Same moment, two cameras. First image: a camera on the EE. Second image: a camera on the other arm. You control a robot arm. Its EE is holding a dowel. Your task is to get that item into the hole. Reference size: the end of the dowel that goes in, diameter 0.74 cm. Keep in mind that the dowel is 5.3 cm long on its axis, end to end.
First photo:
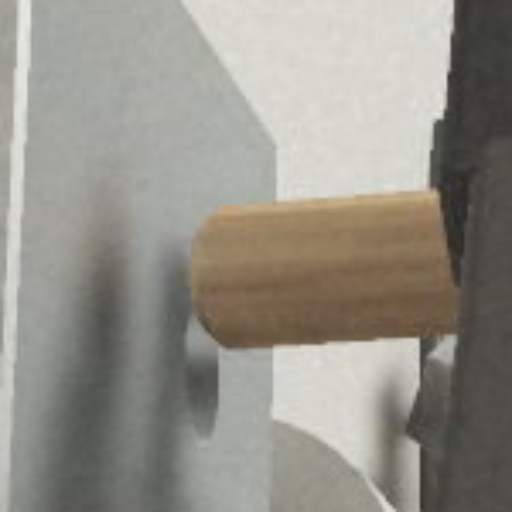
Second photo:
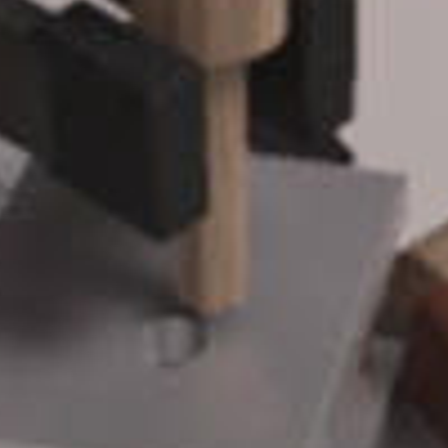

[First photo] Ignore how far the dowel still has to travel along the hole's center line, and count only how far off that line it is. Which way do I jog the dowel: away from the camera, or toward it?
away

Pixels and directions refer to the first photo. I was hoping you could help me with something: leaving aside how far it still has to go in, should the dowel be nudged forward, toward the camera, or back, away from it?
back

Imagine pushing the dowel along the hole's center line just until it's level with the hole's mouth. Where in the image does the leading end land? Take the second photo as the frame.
x=213, y=310

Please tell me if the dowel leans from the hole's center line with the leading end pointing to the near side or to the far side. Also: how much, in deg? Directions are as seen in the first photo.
Far side, 9°

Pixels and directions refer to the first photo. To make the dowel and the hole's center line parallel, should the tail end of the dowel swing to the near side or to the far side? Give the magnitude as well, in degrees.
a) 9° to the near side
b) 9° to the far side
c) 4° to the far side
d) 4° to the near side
b

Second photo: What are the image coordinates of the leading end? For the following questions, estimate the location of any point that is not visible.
x=212, y=298

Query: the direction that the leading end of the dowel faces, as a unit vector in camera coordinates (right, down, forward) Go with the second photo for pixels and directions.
[0.06, 0.84, 0.54]

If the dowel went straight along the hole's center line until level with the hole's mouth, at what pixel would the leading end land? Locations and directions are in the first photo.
x=177, y=280

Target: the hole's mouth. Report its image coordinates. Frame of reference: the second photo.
x=169, y=342

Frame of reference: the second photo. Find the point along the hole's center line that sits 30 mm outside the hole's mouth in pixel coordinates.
x=152, y=114

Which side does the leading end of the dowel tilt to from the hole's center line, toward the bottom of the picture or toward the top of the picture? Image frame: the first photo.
Down

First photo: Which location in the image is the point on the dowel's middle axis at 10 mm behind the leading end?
x=397, y=265

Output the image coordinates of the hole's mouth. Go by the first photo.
x=202, y=368

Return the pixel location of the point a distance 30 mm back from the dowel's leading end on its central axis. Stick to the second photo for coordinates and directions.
x=207, y=45

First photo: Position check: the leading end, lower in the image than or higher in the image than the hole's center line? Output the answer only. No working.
Higher

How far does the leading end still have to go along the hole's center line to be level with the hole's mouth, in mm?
1.7 mm

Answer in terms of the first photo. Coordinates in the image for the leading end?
x=210, y=279
